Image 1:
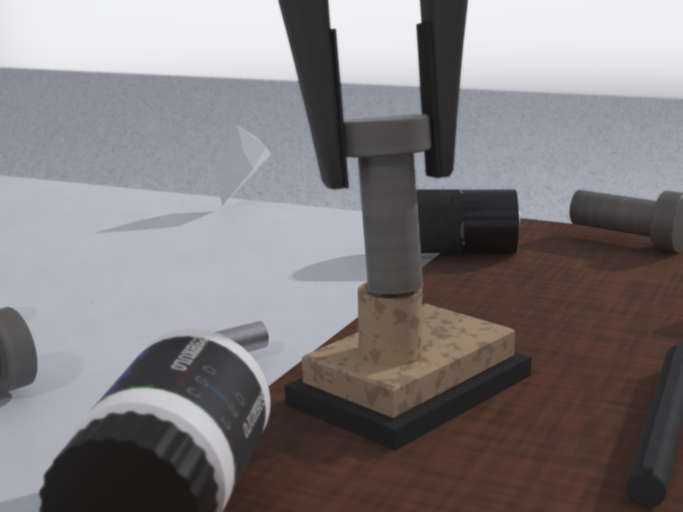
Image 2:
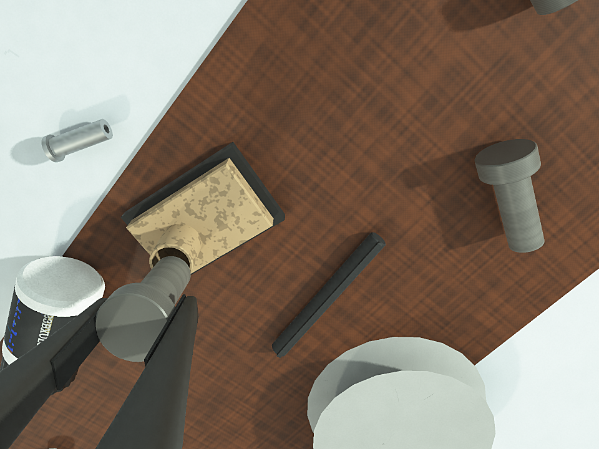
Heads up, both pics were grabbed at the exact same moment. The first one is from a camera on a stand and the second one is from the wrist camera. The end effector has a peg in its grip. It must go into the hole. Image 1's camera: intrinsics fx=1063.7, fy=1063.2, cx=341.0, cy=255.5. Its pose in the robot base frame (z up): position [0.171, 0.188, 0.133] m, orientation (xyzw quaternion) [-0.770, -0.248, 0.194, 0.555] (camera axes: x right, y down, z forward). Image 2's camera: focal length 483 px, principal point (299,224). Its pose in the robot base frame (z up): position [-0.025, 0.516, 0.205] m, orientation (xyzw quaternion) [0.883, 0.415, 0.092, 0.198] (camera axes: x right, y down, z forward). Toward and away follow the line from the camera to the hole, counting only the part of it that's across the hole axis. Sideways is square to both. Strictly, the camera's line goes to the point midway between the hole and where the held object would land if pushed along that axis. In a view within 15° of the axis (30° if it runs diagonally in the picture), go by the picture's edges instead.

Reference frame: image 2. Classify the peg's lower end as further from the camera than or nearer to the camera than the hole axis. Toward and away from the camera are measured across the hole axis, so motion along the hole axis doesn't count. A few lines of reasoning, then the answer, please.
Image 2: tip at (172,273), hole at (171,263)
Image 1: tip at (395,287), hole at (389,288)
Let g be the gap along the axis, d the offset away from image 2's camera, and s the offset to the right in image 2
s ≈ 2.1 mm
In image 2 it looks 3.2 mm out along the axis: 0.55 g + 0.84 d - 0.01 s = 3.2
In image 1 it looks 0.0 mm out along the axis: 0.94 g - 0.33 d - 0.07 s = 0.0
Solving: g = 1.2 mm, d = 3.0 mm
Answer: Further

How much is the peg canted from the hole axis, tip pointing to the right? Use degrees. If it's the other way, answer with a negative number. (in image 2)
5

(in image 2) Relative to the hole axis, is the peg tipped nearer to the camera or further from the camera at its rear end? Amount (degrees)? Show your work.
If it were straight, the peg would be seen about 34° from end-on
It's seen about 28° from end-on
Its rear end leans 34 - 28 = 6° nearer to the camera, so its tip points further from the camera
Answer: 6 degrees nearer

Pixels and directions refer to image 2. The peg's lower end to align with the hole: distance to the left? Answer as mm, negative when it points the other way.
2.1
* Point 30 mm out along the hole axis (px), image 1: (388,181)
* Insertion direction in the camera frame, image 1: [0.02, 0.95, 0.31]
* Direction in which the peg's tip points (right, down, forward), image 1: [0.08, 0.98, 0.17]
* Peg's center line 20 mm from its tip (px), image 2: (157,294)
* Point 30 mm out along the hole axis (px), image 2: (150,306)
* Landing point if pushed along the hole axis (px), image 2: (173,271)
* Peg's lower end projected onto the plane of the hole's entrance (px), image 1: (395,292)
